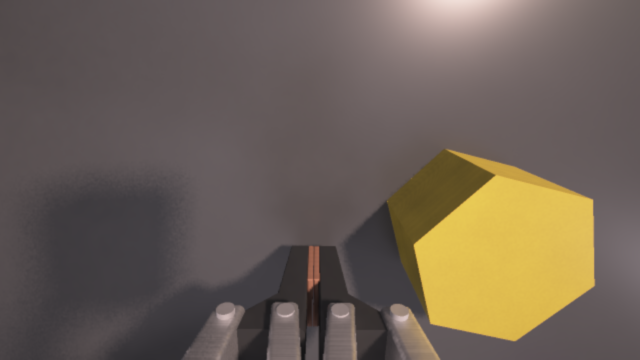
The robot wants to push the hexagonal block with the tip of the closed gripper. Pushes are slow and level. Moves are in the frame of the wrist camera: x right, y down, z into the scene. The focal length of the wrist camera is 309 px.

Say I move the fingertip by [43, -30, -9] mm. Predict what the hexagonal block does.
It slides, and turns clockwise by about 35° (seen from above).
